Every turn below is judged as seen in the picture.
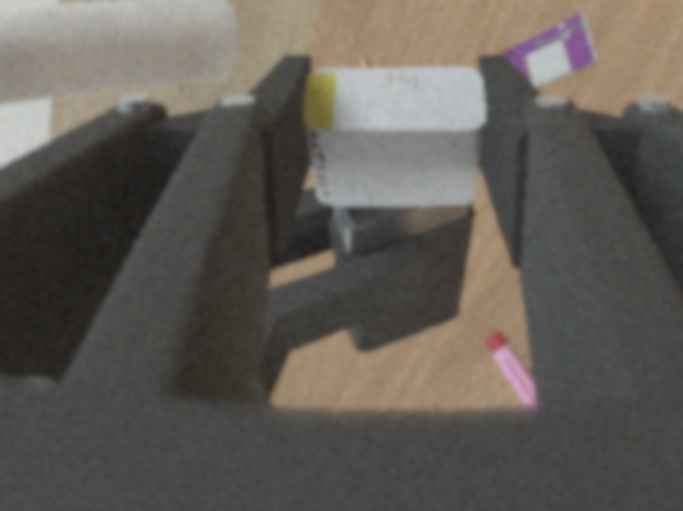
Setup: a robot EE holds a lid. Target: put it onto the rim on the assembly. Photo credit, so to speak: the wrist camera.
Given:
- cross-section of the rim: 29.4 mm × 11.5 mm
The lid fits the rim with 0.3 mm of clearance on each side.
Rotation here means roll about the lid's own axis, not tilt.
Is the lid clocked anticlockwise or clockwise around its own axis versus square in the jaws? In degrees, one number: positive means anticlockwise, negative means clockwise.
0
